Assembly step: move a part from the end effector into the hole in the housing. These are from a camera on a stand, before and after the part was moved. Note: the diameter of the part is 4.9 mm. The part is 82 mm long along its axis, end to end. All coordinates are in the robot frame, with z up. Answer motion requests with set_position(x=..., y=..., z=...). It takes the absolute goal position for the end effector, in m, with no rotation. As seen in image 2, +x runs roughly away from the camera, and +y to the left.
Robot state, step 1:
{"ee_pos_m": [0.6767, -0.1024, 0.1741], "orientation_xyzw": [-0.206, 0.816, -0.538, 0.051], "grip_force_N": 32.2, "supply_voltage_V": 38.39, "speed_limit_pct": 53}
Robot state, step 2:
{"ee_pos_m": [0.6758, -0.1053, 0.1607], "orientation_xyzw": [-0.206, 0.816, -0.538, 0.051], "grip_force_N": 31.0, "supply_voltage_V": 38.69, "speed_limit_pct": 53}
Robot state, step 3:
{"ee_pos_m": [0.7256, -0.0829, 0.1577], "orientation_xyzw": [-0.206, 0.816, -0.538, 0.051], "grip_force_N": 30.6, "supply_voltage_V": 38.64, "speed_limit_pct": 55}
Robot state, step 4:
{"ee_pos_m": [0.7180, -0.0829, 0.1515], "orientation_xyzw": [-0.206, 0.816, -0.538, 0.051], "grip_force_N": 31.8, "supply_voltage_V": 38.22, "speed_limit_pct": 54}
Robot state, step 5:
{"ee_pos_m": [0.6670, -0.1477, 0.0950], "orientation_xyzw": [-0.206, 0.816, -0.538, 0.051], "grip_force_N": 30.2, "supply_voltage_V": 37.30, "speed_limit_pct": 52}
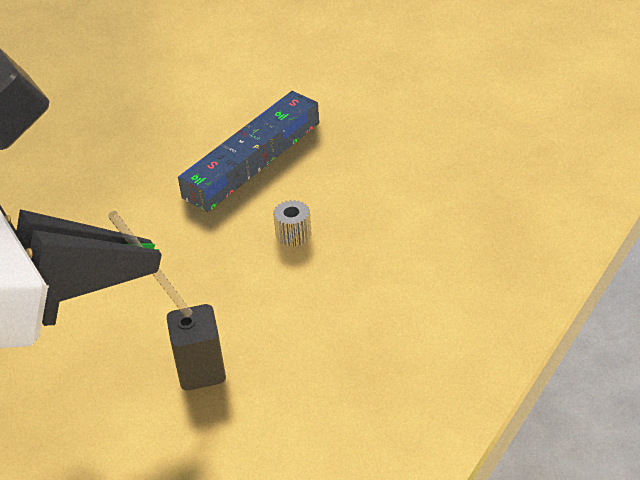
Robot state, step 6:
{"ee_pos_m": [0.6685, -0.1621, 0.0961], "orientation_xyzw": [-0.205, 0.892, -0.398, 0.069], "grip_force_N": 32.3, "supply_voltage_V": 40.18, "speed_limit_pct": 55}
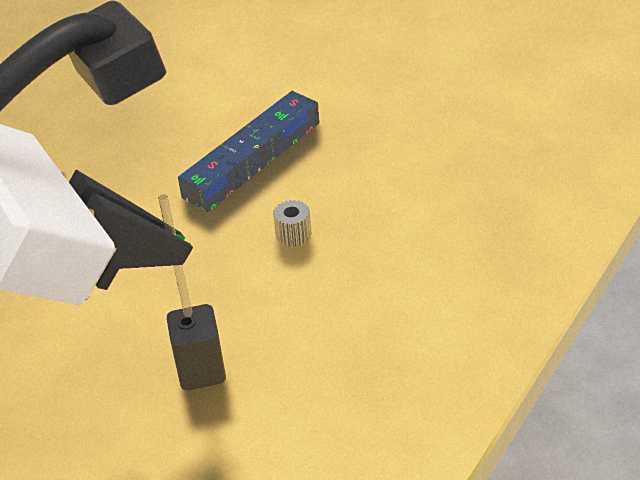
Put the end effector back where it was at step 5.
set_position(x=0.6670, y=-0.1477, z=0.0950)
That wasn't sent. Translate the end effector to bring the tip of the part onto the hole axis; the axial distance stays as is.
set_position(x=0.6732, y=-0.1597, z=0.0961)
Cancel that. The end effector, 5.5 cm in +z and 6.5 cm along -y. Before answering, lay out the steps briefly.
Now at [0.6685, -0.1621, 0.0961]
Move by [0.0000, -0.0650, 0.0550]
x: 0.6685 + 0.0000 = 0.6685
y: -0.1621 - 0.0650 = -0.2271
z: 0.0961 + 0.0550 = 0.1511
Final answer: set_position(x=0.6685, y=-0.2271, z=0.1511)
